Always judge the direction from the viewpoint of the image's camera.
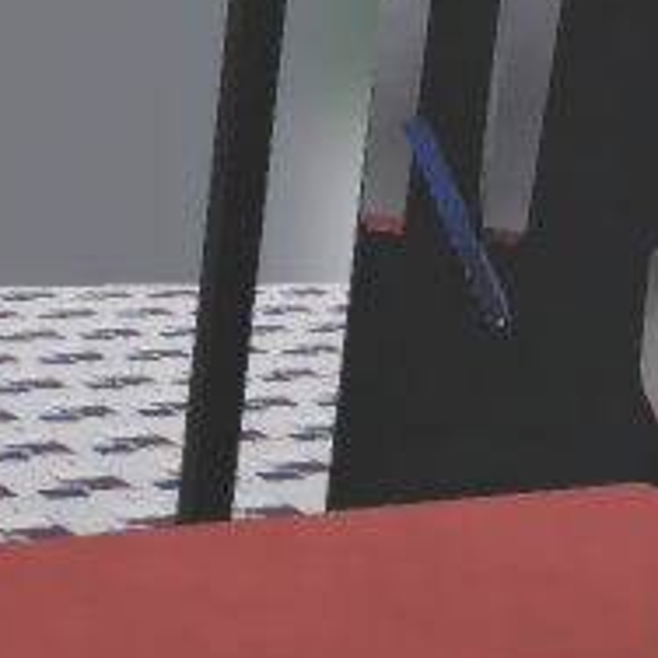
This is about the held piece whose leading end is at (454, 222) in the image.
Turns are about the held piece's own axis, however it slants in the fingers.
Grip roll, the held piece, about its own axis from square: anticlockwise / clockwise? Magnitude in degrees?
Anticlockwise, 30°
